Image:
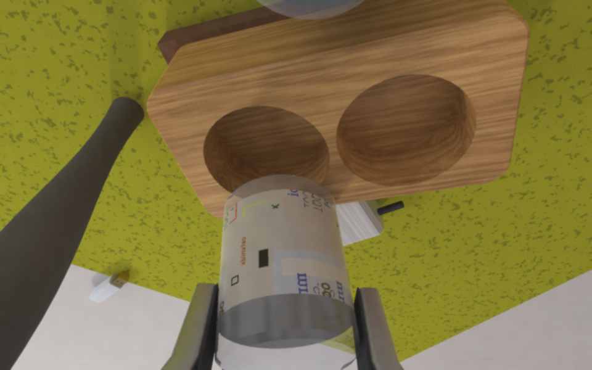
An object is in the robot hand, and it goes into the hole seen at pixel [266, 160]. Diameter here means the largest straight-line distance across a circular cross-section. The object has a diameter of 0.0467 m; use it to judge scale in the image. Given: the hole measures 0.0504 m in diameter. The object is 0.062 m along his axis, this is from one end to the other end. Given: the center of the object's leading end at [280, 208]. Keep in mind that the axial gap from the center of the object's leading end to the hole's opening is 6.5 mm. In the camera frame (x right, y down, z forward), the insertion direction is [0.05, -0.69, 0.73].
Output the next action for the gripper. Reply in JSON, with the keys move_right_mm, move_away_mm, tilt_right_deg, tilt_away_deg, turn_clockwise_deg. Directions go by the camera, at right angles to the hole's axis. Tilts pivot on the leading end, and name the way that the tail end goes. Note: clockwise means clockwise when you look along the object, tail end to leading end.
{"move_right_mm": -8.1, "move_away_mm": -19.9, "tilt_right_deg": -7, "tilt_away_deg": -4, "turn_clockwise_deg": 0}

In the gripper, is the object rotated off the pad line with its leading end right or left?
left
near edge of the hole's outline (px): [272, 106]
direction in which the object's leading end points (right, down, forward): [-0.07, -0.75, 0.66]
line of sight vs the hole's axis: 40°
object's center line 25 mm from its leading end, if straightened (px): [275, 257]
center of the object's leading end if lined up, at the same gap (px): [264, 171]
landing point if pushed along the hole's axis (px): [281, 197]
